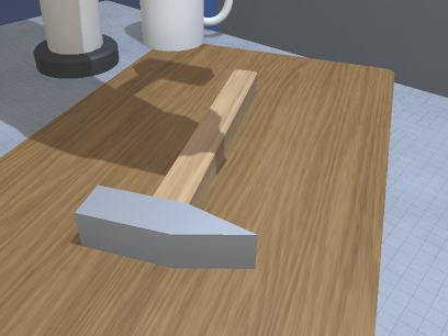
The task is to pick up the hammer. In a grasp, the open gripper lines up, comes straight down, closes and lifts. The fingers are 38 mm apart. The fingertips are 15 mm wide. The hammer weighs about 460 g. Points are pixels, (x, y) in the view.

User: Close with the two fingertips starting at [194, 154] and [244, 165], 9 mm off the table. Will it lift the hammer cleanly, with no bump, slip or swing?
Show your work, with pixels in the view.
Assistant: Way in: a finger hits the hammer at [189, 149].
Answer: No
